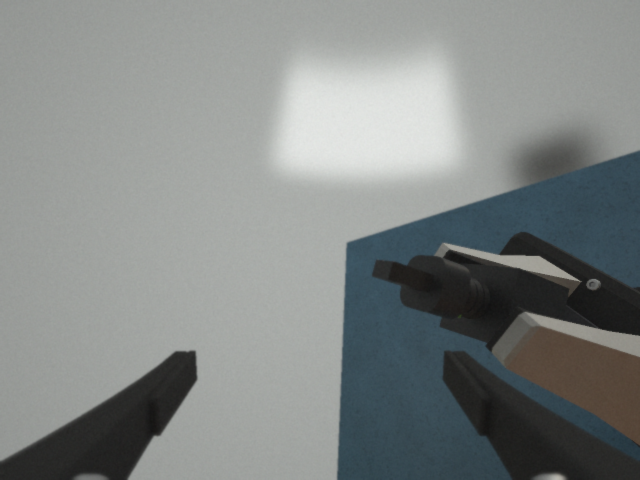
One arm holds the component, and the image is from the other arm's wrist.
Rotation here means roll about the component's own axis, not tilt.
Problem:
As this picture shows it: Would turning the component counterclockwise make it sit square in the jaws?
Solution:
No
